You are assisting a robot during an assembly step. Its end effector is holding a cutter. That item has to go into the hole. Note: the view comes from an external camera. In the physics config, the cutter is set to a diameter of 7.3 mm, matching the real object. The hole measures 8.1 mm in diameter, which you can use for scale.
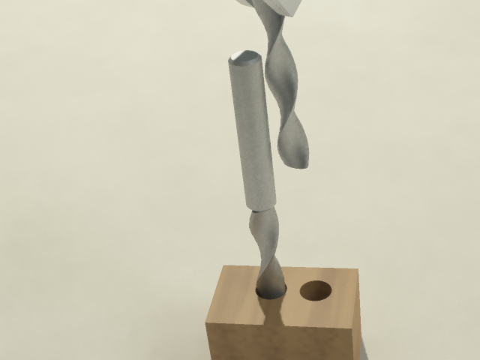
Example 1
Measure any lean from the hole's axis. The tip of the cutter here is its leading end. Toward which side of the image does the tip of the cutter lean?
Right
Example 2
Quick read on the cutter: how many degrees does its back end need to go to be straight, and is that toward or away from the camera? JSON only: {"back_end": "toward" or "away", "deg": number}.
{"back_end": "toward", "deg": 3.4}
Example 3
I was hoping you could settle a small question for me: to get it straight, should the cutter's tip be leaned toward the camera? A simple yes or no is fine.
No
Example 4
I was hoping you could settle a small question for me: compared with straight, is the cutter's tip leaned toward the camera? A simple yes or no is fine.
Yes
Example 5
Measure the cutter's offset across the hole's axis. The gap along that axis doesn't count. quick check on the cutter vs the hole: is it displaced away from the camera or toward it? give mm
away from the camera, 5 mm
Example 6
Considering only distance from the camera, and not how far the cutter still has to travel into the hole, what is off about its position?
It is too far from the camera
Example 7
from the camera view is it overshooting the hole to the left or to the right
to the left
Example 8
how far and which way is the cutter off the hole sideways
2 mm left
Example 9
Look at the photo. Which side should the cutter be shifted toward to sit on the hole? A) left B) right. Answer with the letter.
B
